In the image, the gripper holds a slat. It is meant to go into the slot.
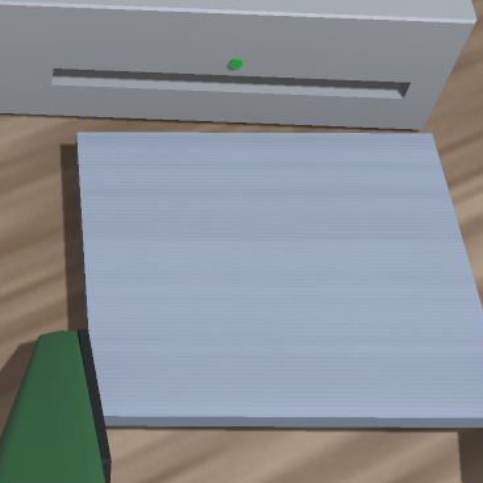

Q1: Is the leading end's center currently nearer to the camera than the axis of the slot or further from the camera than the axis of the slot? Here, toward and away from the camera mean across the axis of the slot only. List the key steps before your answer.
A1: Leading end at (252, 138), slot at (229, 83)
Gap along the axis ≈ 7.5 mm
Pushed straight in, it lands at (247, 103)
Its miss has a component of 22.8 px further from the camera
Scale that way ≈ 4.32 px/mm
Offset = 22.8 / 4.32 = 5.3 mm
So: further

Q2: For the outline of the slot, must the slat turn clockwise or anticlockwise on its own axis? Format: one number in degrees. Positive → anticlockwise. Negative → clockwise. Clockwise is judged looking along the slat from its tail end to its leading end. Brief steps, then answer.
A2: Across its leading end, its midline runs from (75, 137) to (428, 139)
Matched to the slot, that would run from (76, 134) to (427, 142)
So it's rolled about 1° anticlockwise
So: -1

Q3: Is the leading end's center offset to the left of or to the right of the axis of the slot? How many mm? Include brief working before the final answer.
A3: Leading end at (252, 138), slot at (229, 83)
Gap along the axis ≈ 7.5 mm
Pushed straight in, it lands at (247, 103)
Its miss has a component of 15.0 px to the right
Scale that way ≈ 6.44 px/mm
Offset = 15.0 / 6.44 = 2.3 mm
So: right, 2.3 mm

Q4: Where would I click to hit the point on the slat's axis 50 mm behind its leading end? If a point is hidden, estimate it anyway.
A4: (299, 415)

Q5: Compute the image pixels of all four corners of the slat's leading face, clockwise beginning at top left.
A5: (76, 131), (431, 132), (425, 145), (75, 144)

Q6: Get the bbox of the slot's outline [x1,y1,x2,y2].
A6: [51, 68, 411, 98]

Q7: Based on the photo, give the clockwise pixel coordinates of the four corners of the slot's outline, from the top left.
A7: (53, 68), (411, 82), (403, 98), (51, 84)

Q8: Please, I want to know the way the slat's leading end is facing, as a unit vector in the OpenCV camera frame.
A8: [0.01, -0.82, 0.57]

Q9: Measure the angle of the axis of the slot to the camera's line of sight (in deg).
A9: 46°
